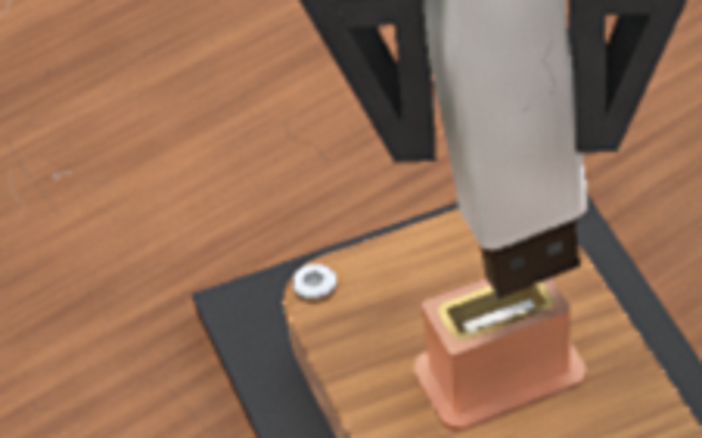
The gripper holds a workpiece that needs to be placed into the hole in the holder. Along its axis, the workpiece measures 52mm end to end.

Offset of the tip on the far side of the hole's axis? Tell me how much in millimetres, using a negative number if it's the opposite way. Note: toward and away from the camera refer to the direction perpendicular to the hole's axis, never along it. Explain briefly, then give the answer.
Tip at (533, 273), hole at (496, 306)
Gap along the axis ≈ 3.6 mm
Pushed straight in, it lands at (534, 291)
Its miss has a component of 13.5 px away from the camera
Scale that way ≈ 5.72 px/mm
Offset = 13.5 / 5.72 = 2.4 mm
Final answer: 2.4
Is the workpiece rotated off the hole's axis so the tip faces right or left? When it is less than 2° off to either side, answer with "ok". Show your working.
Tip at (533, 273)
30 mm back along its center line: (507, 105)
If it were straight, that would be at (528, 103)
The difference has a component of 21.0 px left
At about 8.51 px/mm, that's 21.0 / 8.51 = 2.5 mm
Its rear end leans asin(2.5 / 30) = 5° that way, so its tip points right
Final answer: Right
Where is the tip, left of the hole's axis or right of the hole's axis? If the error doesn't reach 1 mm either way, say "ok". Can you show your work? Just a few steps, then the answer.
Tip at (533, 273), hole at (496, 306)
Gap along the axis ≈ 3.6 mm
Pushed straight in, it lands at (534, 291)
Its miss has a component of 38.3 px right
Scale that way ≈ 7.55 px/mm
Offset = 38.3 / 7.55 = 5.1 mm
Final answer: Right
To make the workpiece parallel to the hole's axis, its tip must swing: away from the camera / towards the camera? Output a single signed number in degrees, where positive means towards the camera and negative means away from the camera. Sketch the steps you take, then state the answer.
Tip at (533, 273)
30 mm back along its center line: (507, 105)
If it were straight, that would be at (528, 103)
The difference has a component of 0.6 px towards the camera
At about 5.89 px/mm, that's 0.6 / 5.89 = 0.1 mm
Its rear end leans asin(0.1 / 30) = 0° that way
Final answer: 0
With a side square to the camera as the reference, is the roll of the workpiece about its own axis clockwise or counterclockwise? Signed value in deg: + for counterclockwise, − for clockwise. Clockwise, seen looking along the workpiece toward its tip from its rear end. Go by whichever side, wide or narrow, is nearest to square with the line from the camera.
17
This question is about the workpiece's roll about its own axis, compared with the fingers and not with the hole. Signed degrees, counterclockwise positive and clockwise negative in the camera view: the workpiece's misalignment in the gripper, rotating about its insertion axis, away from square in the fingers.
20°
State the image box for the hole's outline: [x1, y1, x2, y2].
[444, 277, 548, 336]
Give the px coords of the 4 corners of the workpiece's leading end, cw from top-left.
(485, 278), (567, 245), (582, 268), (498, 301)
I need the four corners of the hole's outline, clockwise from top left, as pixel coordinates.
(444, 309), (531, 277), (548, 303), (460, 336)
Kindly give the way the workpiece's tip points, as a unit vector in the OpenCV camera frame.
[0.06, 0.59, 0.81]
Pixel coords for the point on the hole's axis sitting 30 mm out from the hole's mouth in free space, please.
(486, 141)
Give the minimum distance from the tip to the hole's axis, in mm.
5.6
